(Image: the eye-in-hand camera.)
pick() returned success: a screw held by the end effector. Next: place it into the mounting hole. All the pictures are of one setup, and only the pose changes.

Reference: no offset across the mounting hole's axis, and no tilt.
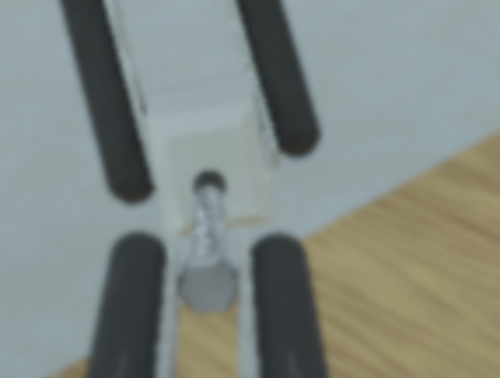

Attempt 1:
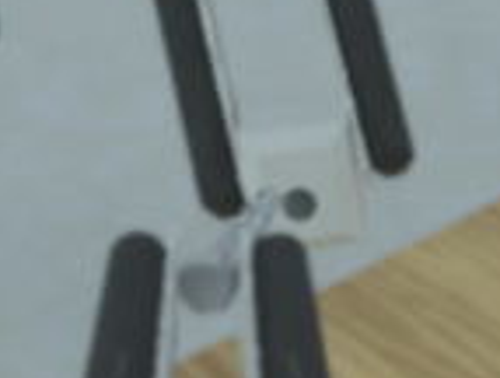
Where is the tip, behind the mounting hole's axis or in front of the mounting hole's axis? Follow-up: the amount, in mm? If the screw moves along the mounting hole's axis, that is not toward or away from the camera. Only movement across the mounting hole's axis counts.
In front, 3 mm
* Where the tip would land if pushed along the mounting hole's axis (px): [272, 183]
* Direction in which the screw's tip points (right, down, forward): [0.25, -0.26, 0.93]

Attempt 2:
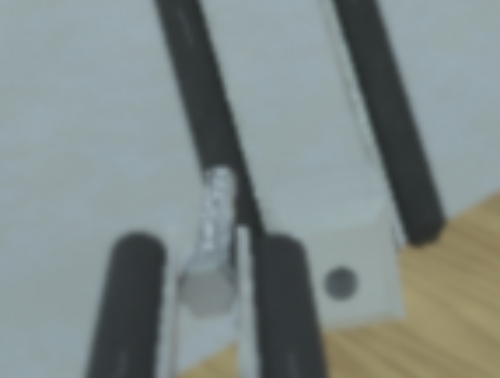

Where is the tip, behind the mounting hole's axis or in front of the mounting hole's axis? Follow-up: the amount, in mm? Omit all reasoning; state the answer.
In front, 16 mm
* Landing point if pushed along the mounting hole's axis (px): [221, 180]
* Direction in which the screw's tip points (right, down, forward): [0.04, -0.35, 0.93]

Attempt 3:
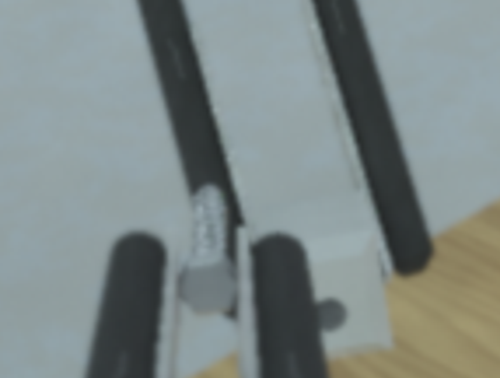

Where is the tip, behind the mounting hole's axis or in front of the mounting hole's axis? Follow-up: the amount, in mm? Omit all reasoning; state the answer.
In front, 18 mm
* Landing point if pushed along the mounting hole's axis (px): [209, 198]
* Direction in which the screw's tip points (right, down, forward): [-0.01, -0.25, 0.97]

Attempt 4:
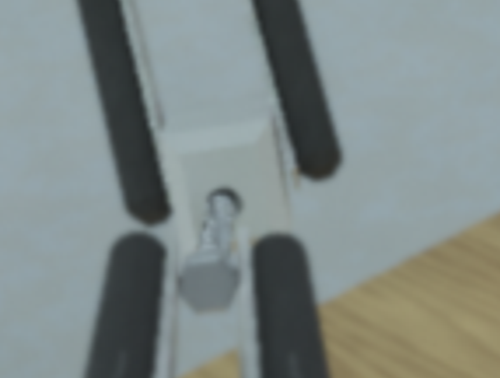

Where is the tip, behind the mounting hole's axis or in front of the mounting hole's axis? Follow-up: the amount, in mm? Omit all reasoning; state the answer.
0 mm
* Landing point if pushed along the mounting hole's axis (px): [221, 204]
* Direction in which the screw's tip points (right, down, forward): [0.04, -0.21, 0.98]

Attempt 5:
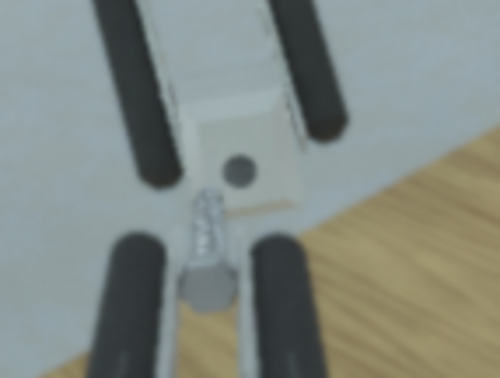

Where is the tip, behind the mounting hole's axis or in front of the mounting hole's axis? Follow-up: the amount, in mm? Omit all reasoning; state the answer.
Behind, 1 mm
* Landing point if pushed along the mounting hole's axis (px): [209, 180]
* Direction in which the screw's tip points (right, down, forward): [-0.01, -0.26, 0.97]

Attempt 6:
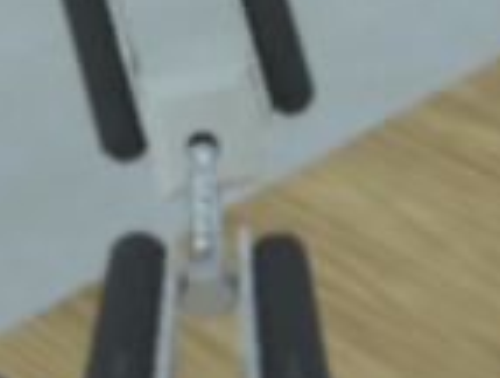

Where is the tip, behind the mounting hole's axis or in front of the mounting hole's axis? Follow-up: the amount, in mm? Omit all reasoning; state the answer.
In front, 1 mm
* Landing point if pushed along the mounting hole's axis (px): [201, 137]
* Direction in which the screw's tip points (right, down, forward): [-0.04, -0.47, 0.88]

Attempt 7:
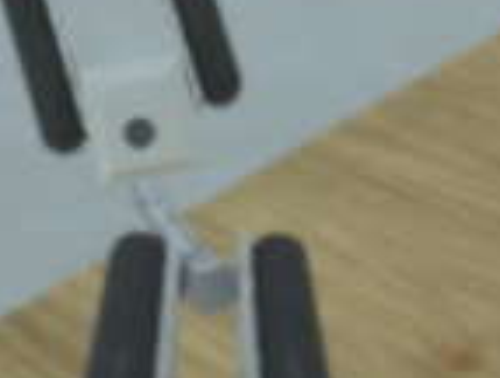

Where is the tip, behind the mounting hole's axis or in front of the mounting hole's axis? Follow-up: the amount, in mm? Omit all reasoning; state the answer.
Behind, 1 mm
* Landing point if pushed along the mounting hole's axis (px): [140, 142]
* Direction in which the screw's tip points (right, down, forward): [-0.28, -0.31, 0.91]
